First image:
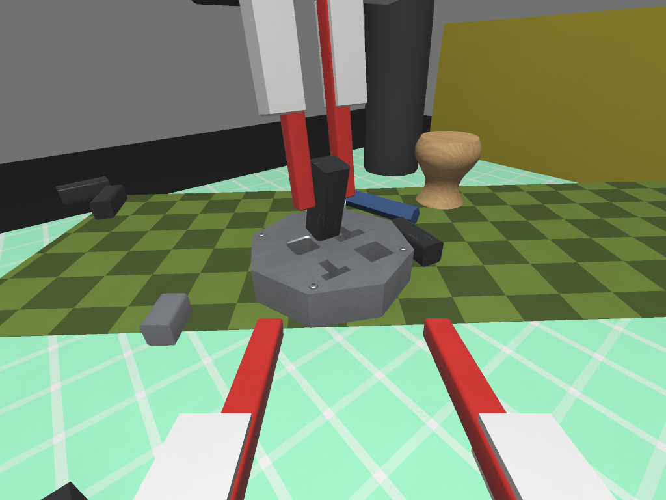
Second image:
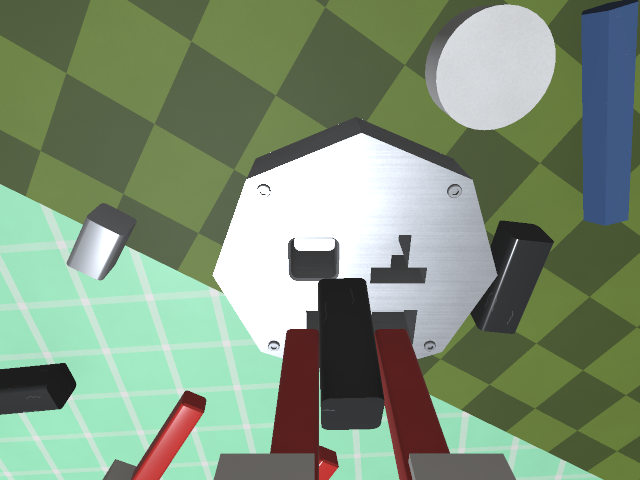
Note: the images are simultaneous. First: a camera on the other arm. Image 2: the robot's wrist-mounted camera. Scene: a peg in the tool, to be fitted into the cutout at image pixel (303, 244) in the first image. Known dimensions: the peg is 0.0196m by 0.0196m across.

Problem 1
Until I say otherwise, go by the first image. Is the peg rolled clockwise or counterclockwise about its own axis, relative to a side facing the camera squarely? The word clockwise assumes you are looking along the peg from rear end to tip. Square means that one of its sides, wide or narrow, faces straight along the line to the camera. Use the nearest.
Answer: counterclockwise
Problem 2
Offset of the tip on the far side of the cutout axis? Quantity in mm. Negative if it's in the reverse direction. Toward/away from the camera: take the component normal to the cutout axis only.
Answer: -2.7
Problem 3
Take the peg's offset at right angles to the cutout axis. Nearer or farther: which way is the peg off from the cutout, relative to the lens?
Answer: Nearer
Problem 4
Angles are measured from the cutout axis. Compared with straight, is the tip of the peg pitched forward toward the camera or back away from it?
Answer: The tip is pitched back away from the camera.
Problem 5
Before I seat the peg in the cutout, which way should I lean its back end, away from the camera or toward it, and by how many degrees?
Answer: Away from the camera, by 9.1 degrees.
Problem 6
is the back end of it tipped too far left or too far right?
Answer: right
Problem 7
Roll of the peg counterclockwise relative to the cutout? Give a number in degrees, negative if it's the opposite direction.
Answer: 0.0
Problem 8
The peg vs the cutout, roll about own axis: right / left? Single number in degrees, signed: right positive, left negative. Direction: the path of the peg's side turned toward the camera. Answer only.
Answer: 0.0
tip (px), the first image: [322, 230]
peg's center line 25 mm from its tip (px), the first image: [326, 200]
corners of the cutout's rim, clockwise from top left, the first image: [285, 243], [308, 235], [321, 246], [297, 254]
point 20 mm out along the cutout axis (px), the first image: [301, 220]
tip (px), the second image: [341, 295]
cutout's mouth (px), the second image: [313, 259]
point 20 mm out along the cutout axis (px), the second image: [313, 286]
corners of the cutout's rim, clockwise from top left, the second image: [289, 239], [337, 239], [336, 279], [291, 279]
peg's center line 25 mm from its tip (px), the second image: [346, 345]
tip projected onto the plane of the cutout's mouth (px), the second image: [340, 278]
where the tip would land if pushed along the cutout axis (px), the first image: [323, 245]
